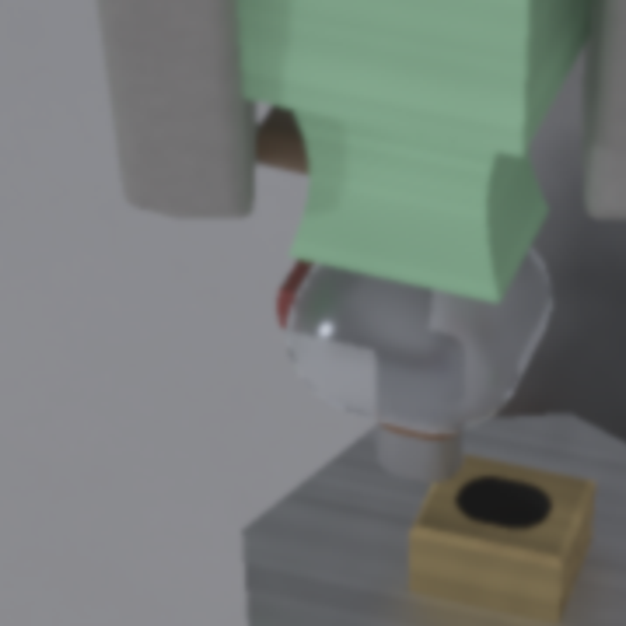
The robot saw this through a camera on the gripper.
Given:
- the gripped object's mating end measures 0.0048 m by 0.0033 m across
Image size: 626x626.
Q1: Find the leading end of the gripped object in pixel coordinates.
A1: (419, 460)

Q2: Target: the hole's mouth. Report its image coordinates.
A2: (503, 502)

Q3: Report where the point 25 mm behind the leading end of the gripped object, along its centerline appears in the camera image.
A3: (419, 50)

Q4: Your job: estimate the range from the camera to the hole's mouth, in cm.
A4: 13.0 cm

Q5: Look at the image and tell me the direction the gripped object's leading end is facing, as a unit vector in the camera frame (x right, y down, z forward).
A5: [0.00, 0.61, 0.79]

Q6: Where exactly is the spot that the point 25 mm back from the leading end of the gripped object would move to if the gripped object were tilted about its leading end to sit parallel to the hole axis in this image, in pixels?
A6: (419, 50)

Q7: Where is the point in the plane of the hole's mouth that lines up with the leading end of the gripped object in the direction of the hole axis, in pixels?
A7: (419, 492)

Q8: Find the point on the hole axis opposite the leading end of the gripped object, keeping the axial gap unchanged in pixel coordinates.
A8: (504, 470)

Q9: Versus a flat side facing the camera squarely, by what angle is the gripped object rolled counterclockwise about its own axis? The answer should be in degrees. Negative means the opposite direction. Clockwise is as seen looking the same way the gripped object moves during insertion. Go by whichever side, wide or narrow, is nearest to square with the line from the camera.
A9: -20

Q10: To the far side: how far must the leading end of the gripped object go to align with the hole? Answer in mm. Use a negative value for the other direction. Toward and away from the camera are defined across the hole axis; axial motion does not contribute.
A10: -0.7

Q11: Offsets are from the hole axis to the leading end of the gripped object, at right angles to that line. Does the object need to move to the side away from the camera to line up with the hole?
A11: No

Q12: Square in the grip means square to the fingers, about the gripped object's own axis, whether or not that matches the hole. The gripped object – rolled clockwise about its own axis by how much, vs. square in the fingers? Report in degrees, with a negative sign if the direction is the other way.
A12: 20
